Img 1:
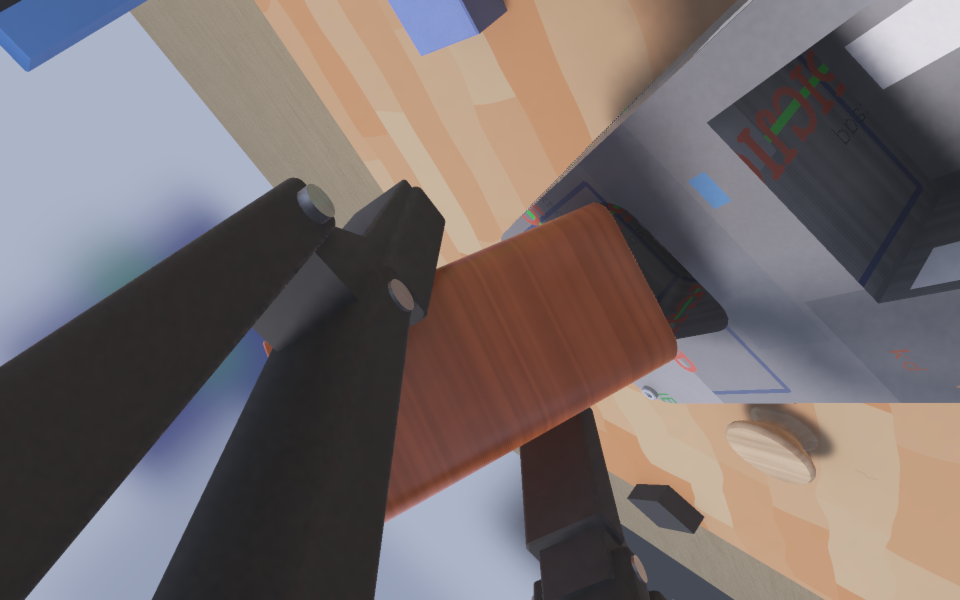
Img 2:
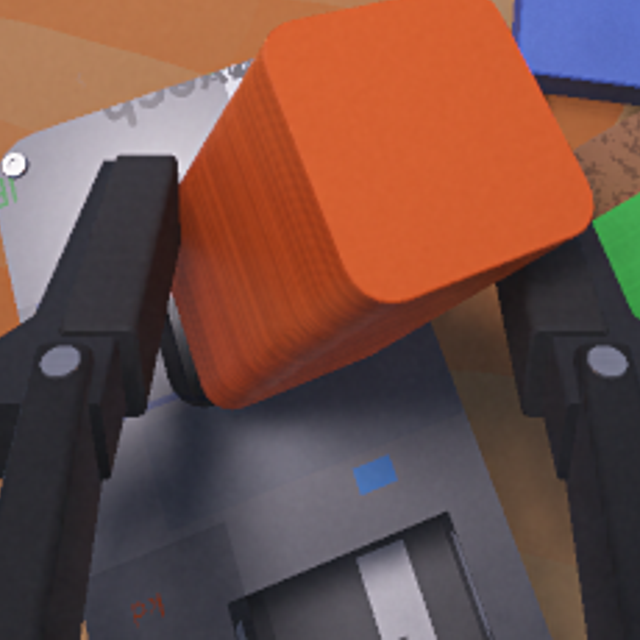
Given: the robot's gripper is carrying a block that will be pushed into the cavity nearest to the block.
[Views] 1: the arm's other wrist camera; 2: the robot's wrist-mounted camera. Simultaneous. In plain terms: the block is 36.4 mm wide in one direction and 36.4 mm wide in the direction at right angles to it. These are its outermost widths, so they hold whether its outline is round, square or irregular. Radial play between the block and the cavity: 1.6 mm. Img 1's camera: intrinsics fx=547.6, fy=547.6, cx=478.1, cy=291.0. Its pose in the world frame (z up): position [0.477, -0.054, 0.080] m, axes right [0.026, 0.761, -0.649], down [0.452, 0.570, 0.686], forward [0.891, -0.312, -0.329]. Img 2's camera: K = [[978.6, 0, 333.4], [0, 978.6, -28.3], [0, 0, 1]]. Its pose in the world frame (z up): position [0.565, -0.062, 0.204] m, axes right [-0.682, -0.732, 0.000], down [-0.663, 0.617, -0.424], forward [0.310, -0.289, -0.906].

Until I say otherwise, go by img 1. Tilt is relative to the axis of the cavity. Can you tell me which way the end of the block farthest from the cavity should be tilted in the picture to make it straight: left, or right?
Right
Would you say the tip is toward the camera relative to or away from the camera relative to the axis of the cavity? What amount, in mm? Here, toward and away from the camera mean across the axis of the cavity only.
toward, 4.8 mm
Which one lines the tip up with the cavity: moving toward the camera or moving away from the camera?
away
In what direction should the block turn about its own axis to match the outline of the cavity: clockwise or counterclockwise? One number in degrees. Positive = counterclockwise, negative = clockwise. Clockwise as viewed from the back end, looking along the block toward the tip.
-2
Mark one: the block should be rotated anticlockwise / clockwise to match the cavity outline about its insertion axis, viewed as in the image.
clockwise
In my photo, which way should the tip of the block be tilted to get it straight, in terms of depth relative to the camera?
Toward the camera
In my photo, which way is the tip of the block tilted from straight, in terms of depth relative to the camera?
Away from the camera
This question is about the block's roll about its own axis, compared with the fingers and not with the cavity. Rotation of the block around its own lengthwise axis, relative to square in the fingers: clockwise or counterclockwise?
counterclockwise
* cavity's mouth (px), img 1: (627, 281)
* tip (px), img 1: (602, 294)
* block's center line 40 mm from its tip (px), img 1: (447, 369)
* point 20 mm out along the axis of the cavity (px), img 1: (578, 340)
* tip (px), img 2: (272, 279)
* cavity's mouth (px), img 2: (250, 273)
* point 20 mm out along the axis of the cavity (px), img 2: (241, 256)
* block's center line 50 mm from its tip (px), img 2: (374, 181)
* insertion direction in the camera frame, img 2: [0.00, 0.42, 0.91]
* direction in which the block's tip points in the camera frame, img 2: [-0.34, 0.52, 0.79]
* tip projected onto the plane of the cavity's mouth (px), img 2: (275, 286)
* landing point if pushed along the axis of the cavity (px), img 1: (625, 266)
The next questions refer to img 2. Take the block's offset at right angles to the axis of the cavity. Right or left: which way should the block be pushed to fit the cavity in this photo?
It should be pushed to the left.
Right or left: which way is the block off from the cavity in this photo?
It's off to the right.
